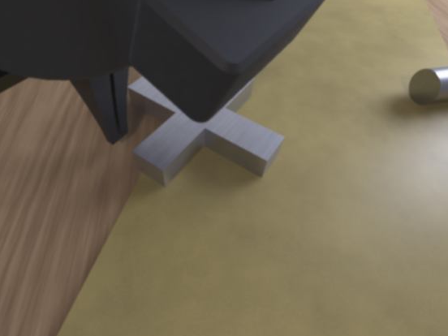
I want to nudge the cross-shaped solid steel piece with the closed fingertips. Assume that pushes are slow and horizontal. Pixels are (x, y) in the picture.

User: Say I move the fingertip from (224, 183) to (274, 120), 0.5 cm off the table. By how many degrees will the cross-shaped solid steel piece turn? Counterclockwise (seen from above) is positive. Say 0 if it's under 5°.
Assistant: 43

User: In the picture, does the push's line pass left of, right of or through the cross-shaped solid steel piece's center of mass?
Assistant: Right of it

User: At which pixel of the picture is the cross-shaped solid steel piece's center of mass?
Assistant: (200, 119)

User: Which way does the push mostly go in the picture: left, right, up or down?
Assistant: up
